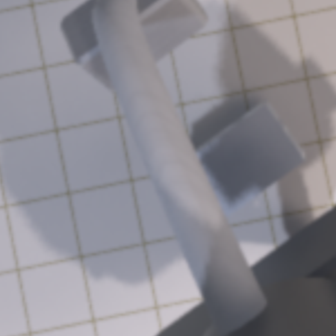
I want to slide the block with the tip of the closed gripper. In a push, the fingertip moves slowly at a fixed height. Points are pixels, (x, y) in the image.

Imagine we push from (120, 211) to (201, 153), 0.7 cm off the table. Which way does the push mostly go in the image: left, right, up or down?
right

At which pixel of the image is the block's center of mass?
(244, 158)

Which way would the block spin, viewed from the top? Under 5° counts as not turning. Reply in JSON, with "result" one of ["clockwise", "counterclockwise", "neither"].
{"result": "clockwise"}
